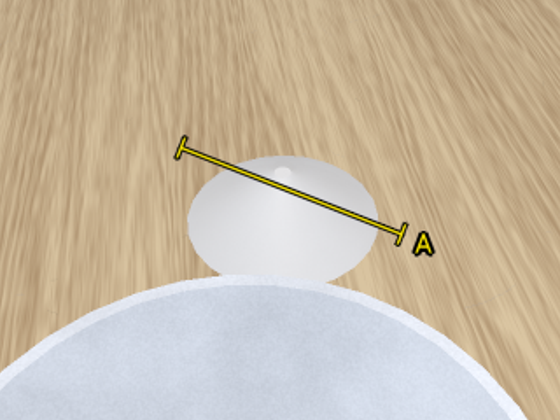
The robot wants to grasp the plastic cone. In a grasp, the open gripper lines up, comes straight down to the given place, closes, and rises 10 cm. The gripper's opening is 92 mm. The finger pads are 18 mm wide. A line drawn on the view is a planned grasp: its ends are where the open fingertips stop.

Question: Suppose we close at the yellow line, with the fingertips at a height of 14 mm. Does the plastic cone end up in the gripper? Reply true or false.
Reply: false
